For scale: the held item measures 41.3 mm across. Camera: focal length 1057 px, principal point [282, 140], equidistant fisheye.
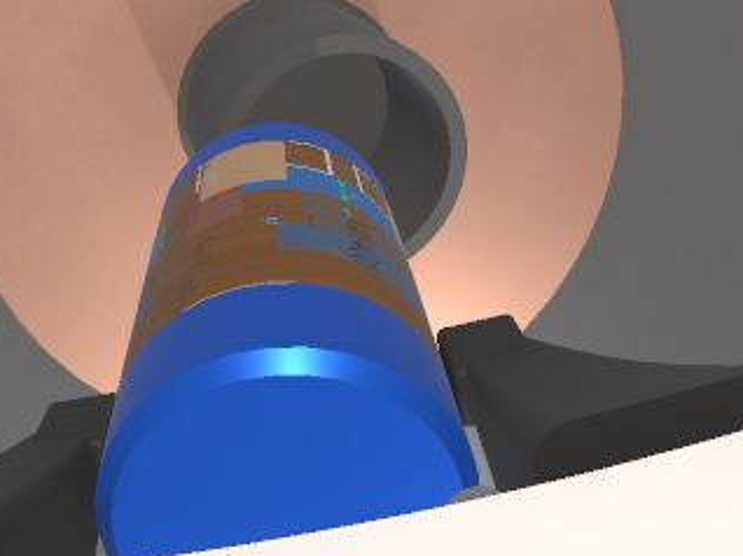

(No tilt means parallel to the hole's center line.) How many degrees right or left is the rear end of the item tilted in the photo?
10.6° left.

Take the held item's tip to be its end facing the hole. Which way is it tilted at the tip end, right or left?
right

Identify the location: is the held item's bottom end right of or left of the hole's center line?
Left

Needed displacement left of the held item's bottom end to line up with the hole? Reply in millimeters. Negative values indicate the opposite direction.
-15.8

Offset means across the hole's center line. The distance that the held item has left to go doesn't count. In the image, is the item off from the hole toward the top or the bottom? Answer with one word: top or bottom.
bottom

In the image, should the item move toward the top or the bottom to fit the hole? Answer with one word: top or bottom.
top

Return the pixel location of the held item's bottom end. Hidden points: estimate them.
[276, 230]

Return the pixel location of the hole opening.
[344, 164]

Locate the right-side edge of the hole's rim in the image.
[450, 157]

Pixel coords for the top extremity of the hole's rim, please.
[346, 52]

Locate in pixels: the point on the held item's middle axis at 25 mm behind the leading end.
[278, 287]

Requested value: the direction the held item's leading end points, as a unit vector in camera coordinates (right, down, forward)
[-0.02, -0.28, 0.96]

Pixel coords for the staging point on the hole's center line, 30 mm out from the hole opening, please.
[391, 217]

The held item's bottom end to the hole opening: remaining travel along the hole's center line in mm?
12.1 mm

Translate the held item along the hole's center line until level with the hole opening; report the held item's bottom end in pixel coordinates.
[263, 208]

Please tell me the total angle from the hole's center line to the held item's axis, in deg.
10.6
